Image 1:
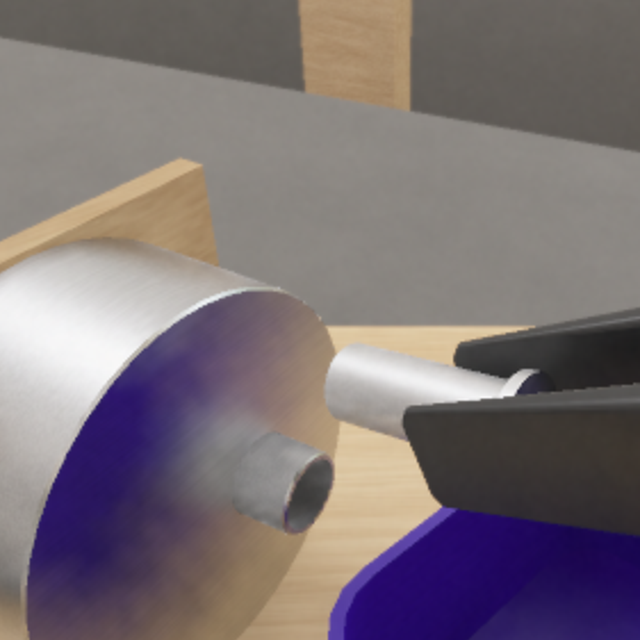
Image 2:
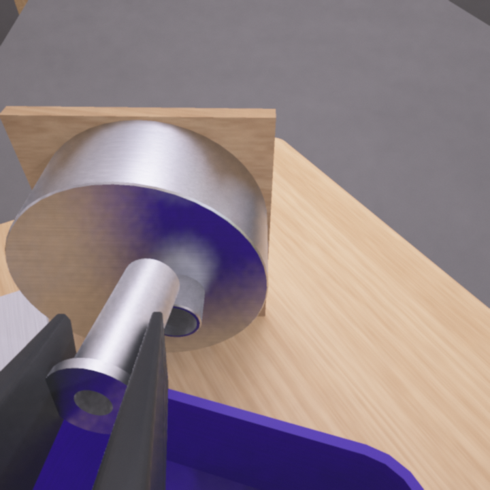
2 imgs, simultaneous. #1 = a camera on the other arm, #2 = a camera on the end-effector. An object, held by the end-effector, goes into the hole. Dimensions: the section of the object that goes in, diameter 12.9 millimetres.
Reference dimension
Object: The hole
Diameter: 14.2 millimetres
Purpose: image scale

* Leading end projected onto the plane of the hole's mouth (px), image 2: [159, 249]
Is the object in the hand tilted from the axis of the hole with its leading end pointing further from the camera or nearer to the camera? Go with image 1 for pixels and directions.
Further
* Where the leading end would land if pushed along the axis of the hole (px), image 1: [299, 362]
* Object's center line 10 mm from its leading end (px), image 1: [402, 396]
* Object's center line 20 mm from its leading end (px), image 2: [120, 347]
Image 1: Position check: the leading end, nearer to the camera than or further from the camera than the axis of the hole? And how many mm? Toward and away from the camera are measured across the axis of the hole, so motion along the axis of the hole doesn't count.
Nearer, 22.6 mm
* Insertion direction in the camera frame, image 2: [0.02, -0.71, 0.71]
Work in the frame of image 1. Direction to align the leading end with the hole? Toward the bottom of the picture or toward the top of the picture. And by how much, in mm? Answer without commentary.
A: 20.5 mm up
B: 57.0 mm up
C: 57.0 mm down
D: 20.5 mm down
D
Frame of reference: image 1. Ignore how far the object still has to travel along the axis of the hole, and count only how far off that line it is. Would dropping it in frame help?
Yes
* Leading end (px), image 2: [152, 281]
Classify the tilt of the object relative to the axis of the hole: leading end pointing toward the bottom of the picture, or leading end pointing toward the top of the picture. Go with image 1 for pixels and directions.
Down
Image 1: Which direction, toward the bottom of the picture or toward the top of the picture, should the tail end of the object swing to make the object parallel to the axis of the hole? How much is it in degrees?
Down, 3 deg
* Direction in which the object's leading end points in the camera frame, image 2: [0.12, -0.56, 0.82]
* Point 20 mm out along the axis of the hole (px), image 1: [403, 533]
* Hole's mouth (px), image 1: [311, 494]
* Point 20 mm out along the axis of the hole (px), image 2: [162, 385]
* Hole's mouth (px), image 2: [172, 322]
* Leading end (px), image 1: [352, 382]
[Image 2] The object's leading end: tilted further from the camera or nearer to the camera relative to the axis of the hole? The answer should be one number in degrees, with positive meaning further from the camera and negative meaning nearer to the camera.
9
